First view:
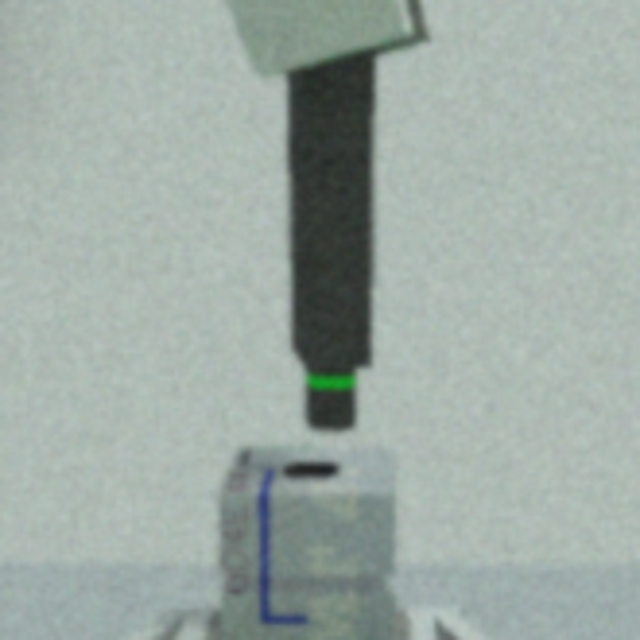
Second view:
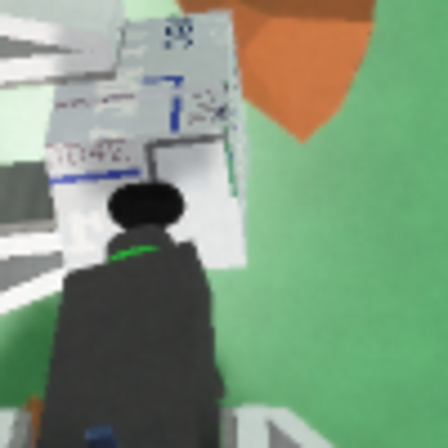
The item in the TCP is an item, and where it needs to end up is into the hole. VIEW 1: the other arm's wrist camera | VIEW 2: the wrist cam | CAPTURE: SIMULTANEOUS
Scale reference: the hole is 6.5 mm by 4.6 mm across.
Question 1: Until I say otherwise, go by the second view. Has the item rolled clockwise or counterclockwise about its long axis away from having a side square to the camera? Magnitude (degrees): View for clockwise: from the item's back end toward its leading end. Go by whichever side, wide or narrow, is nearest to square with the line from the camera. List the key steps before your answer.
Across its leading end, its midline runs from [107, 255] to [173, 237]
Square to the camera, that would run from [105, 244] to [175, 248]
So it's rolled about 20° counterclockwise
=> counterclockwise, 20°

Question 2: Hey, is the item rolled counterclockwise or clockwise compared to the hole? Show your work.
Across its leading end, its midline runs from [107, 255] to [173, 237]
Matched to the hole, that would run from [105, 250] to [174, 242]
So it's rolled about 10° counterclockwise
=> counterclockwise

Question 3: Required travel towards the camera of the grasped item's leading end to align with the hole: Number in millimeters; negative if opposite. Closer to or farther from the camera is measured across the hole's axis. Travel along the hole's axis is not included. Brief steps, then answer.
The second view: leading end at [140, 246], hole at [146, 206]
The first view: leading end at [331, 425], hole at [311, 470]
Let g be the gap along the axis, d the offset away from the second view's camera, and s the offset to the right in the second view
s ≈ -0.2 mm
In the second view it looks 3.3 mm out along the axis: 0.51 g + 0.86 d = 3.3
In the first view it looks 3.5 mm out along the axis: 0.97 g - 0.07 d + 0.23 s = 3.5
Solving: g = 3.8 mm, d = 1.6 mm
=> +1.6
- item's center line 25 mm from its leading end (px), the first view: [329, 109]
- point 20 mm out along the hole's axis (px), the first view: [310, 220]
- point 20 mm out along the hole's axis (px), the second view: [132, 344]
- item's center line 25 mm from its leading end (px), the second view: [130, 433]
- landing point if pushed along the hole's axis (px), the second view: [142, 223]
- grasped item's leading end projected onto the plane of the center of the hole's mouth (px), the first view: [331, 471]
